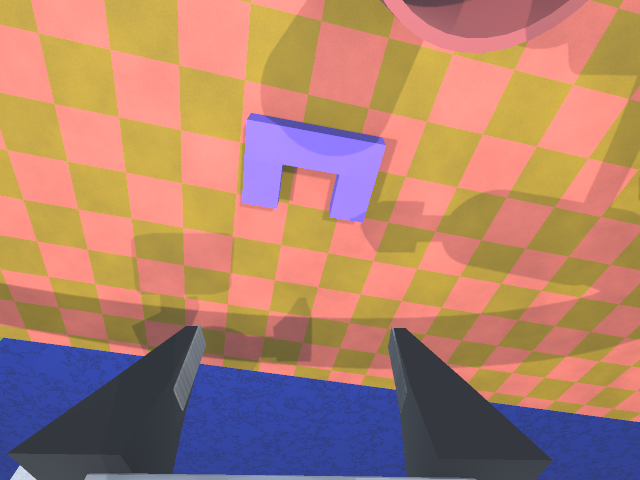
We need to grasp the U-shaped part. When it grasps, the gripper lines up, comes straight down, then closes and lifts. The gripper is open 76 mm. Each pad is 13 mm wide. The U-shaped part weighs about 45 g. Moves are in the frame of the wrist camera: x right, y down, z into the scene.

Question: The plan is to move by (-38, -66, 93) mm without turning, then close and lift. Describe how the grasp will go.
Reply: It's held firmly, and lifts cleanly.
